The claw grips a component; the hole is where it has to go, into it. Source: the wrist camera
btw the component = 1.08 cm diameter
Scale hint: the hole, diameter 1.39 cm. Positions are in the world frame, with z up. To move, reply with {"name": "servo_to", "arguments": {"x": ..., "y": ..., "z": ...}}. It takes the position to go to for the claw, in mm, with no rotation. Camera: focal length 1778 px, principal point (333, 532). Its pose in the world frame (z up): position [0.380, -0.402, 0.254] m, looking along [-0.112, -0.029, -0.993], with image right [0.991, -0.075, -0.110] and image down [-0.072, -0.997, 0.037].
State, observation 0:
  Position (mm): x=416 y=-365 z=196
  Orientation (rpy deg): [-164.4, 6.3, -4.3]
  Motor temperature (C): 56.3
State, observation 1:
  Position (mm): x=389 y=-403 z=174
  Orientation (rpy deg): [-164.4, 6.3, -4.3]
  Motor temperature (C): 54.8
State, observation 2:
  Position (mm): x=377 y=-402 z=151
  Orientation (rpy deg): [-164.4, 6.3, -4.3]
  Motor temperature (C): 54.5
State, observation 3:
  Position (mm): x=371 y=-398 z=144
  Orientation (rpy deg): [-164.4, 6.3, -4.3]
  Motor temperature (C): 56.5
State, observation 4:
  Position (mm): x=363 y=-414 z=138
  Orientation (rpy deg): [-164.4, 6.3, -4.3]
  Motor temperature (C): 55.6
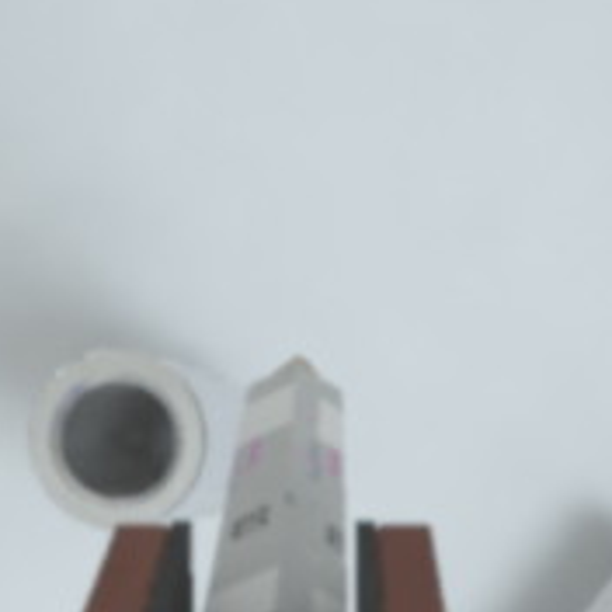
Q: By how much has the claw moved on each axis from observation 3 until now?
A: x=-8 y=-16 z=-6
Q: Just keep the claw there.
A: {"name": "servo_to", "arguments": {"x": 363, "y": -414, "z": 138}}
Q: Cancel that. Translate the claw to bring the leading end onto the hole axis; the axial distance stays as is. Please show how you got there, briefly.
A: Now at x=363 y=-414 z=138
Move by x=-22 y=-7 z=0
x: 363 - 22 = 341
y: -414 - 7 = -421
z: 138 + 0 = 138
Final answer: {"name": "servo_to", "arguments": {"x": 341, "y": -421, "z": 138}}
